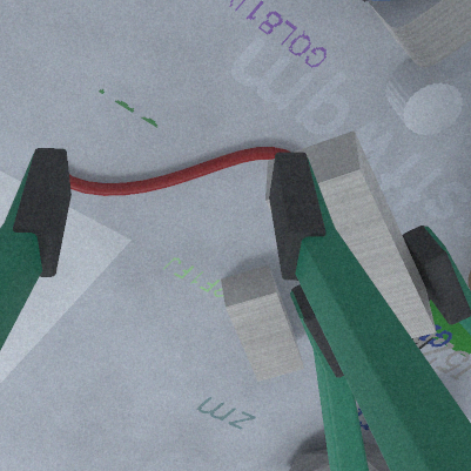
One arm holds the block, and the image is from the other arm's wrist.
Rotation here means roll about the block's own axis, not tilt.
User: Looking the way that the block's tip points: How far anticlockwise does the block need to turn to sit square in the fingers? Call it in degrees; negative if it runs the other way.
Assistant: -16.3
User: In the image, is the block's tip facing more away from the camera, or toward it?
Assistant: Toward
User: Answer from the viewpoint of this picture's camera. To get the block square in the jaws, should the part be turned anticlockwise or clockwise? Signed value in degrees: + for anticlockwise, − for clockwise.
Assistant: 16.3
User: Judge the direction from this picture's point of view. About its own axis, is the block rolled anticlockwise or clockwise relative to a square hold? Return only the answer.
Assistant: Clockwise
